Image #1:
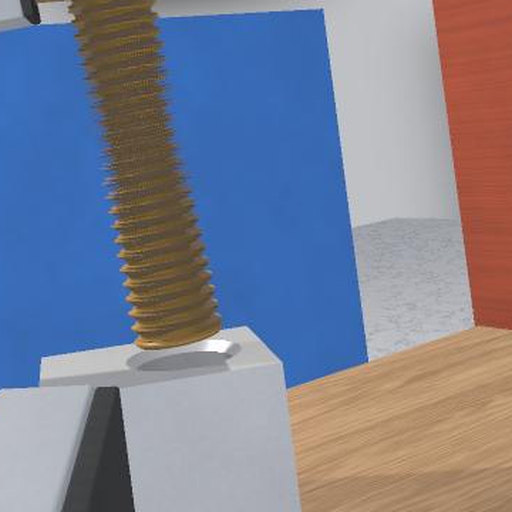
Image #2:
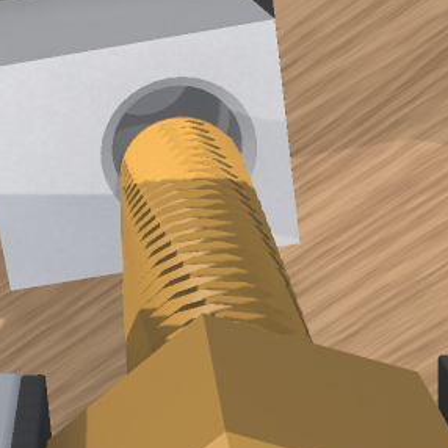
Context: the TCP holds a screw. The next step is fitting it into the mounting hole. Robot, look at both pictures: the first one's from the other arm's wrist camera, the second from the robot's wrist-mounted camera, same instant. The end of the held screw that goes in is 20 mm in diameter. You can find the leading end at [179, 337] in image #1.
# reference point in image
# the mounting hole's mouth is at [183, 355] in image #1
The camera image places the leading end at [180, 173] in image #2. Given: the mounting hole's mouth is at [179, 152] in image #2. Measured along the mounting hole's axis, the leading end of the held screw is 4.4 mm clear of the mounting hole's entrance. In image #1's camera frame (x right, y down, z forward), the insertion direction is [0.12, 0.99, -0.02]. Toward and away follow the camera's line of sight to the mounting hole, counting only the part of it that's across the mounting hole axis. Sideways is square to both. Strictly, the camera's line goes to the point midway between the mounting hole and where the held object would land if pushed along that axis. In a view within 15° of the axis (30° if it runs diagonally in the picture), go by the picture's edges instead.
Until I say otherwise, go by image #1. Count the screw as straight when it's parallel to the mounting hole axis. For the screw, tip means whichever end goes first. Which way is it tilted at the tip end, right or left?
right
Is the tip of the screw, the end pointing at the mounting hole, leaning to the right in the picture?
Yes
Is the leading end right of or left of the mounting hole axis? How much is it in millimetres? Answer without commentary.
0 mm
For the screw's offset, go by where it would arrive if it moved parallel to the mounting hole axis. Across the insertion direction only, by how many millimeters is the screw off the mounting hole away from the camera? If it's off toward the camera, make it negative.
-2 mm
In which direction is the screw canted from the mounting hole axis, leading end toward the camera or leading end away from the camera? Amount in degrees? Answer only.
0 deg
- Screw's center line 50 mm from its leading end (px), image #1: [133, 111]
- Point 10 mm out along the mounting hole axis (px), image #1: [177, 309]
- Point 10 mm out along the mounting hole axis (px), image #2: [188, 174]
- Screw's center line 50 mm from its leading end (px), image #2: [213, 331]
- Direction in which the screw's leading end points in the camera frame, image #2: [0.06, -0.27, 0.96]
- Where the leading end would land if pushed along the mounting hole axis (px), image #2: [176, 163]
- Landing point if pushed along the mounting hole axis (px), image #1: [181, 357]
